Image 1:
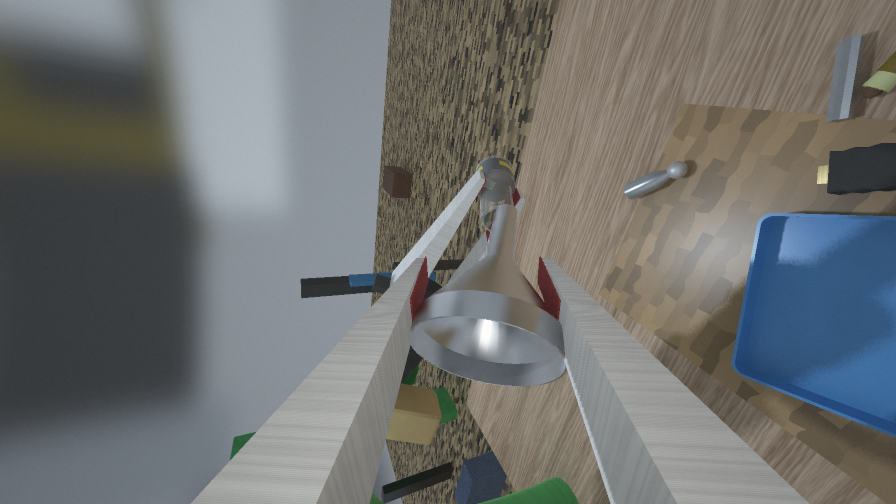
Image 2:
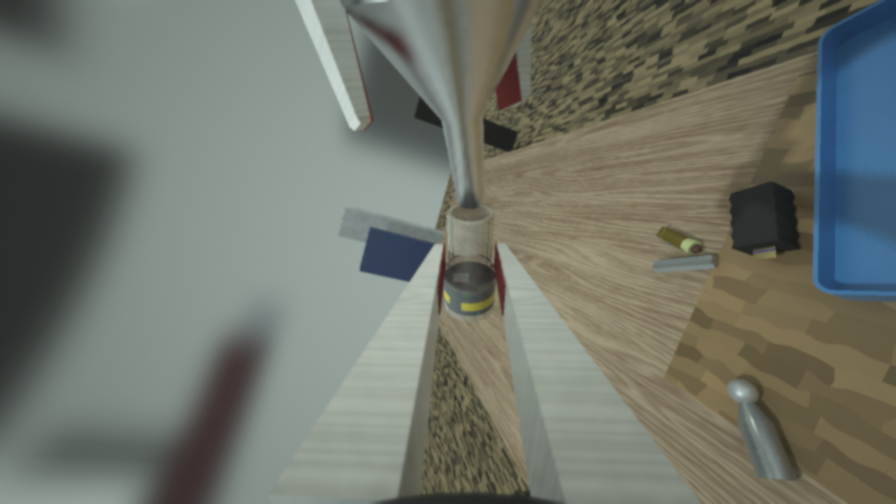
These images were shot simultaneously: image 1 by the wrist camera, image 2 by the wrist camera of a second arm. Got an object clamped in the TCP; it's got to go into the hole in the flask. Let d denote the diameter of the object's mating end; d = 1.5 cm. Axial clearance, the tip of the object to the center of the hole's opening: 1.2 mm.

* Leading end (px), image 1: (506, 212)
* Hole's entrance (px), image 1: (497, 220)
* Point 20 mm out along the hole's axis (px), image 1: (499, 244)
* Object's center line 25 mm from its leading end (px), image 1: (501, 245)
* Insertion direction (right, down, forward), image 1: [0.06, -0.71, 0.70]
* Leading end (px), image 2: (471, 201)
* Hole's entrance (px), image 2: (470, 212)
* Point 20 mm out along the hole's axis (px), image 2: (471, 165)
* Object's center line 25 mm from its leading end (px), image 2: (465, 146)
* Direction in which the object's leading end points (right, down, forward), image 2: [0.14, 0.73, 0.67]
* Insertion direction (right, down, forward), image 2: [0.03, 0.82, 0.57]
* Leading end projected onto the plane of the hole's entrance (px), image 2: (471, 203)
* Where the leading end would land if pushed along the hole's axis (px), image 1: (506, 210)
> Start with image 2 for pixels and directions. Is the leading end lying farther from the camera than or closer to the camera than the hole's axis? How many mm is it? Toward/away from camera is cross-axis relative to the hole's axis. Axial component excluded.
7.9 mm farther
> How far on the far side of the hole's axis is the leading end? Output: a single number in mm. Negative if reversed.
+7.9
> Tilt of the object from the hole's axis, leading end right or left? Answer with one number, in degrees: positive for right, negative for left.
+6
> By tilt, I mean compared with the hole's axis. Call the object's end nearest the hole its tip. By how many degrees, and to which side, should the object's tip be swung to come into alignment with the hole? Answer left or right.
6 degrees, left
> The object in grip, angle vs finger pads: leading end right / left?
Right
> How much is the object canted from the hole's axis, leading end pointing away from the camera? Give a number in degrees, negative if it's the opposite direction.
+9
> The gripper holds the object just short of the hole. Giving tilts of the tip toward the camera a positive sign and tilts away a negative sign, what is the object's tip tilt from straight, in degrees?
-9°
